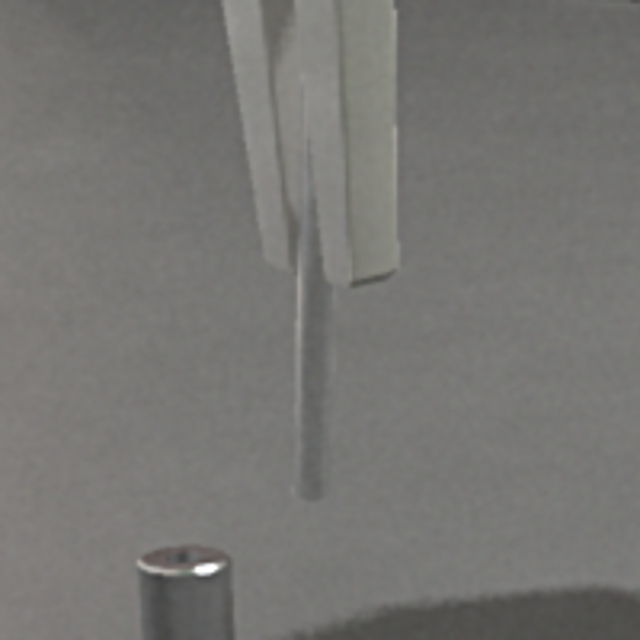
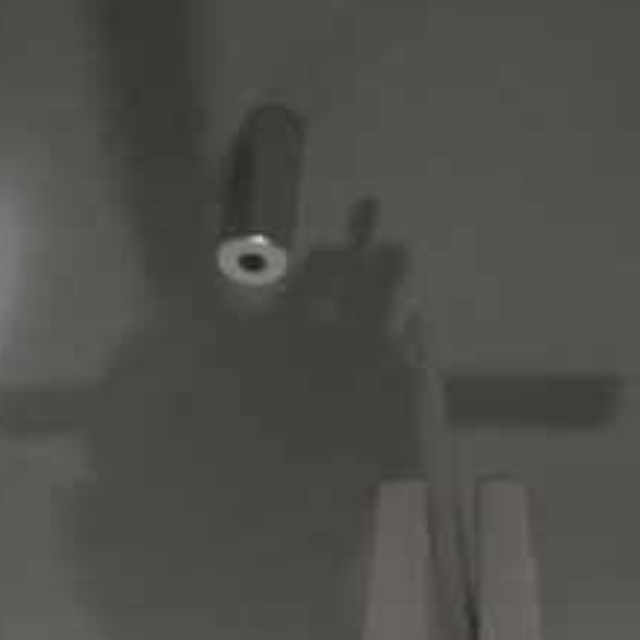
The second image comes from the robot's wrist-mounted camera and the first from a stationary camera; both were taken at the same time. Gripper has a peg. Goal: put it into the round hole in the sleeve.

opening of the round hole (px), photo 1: (184, 557)
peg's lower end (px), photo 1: (312, 493)
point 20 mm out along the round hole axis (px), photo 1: (175, 386)
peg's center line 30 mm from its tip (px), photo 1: (317, 230)
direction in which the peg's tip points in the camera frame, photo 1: [0.00, 0.96, 0.28]
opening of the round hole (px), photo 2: (252, 262)
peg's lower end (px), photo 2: (418, 319)
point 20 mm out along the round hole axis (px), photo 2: (235, 380)
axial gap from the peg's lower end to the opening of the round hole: 12 mm
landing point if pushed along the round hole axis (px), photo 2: (419, 251)
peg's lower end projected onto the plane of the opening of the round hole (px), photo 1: (317, 598)
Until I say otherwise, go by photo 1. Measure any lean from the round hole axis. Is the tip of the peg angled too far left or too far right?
Too far left
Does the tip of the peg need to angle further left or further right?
Further right
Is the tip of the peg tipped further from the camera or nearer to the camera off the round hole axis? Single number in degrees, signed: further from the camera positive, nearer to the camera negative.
6
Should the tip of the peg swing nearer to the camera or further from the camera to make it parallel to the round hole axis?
nearer
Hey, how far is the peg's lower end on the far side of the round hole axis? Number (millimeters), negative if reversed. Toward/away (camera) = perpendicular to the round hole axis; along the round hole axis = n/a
-19
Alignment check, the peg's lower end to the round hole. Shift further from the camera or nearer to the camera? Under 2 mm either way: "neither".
further
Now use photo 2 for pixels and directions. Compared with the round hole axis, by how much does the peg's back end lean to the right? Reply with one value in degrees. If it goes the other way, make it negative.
7
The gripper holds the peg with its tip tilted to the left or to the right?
The tip is tilted to the left.
